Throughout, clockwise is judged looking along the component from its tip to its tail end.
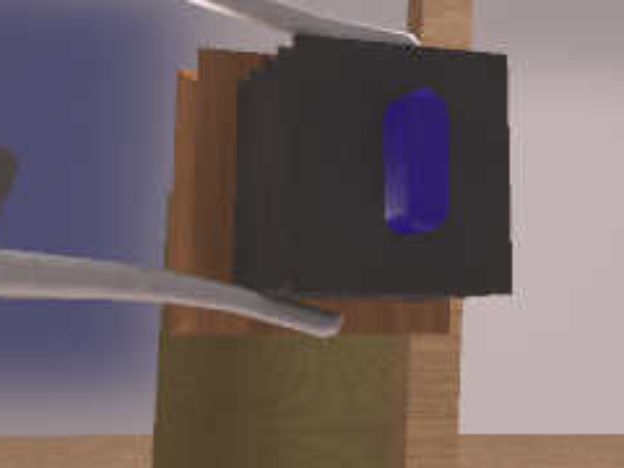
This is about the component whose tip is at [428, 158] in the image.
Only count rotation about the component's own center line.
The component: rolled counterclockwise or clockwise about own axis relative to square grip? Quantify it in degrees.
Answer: counterclockwise, 16.6°
